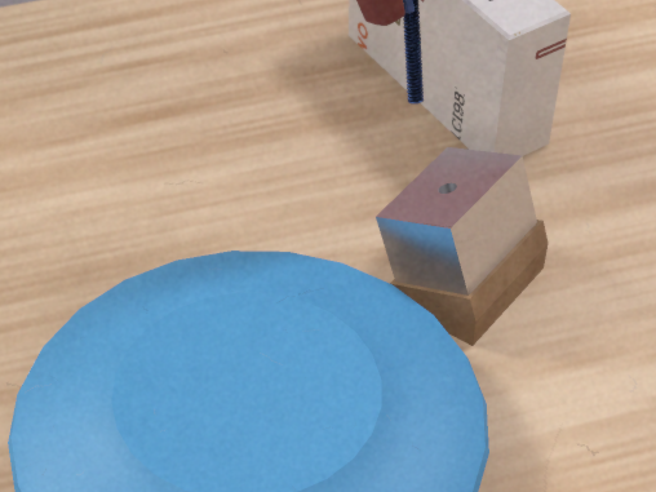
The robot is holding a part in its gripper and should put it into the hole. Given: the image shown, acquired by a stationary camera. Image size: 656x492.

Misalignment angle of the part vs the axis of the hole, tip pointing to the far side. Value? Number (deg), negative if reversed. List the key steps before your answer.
If it were straight, the part would be seen about 64° from end-on
It's seen about 68° from end-on
Its back end leans 68 - 64 = 4° to the far side, so its tip points to the near side
Answer: -4

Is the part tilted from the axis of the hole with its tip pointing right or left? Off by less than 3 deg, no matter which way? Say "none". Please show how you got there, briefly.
Tip at (415, 101)
10 mm back along its center line: (412, 46)
If it were straight, that would be at (402, 50)
The difference has a component of 11.5 px right
At about 5.78 px/mm, that's 11.5 / 5.78 = 2.0 mm
Its back end leans asin(2.0 / 10) = 12° that way, so its tip points left
Answer: Left

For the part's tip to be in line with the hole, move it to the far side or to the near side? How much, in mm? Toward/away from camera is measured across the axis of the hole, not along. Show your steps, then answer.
Tip at (415, 101), hole at (447, 188)
Gap along the axis ≈ 17.6 mm
Pushed straight in, it lands at (438, 184)
Its miss has a component of 6.0 px to the far side
Scale that way ≈ 2.68 px/mm
Offset = 6.0 / 2.68 = 2.2 mm
Answer: 2.2 mm to the near side

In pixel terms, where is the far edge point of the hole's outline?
(446, 183)

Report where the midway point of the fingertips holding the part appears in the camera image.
(415, 2)

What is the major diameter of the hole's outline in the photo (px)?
19

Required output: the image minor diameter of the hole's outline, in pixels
10

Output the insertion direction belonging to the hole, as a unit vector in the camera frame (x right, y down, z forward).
[0.30, 0.72, 0.62]

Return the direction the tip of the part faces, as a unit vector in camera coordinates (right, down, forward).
[0.11, 0.79, 0.60]
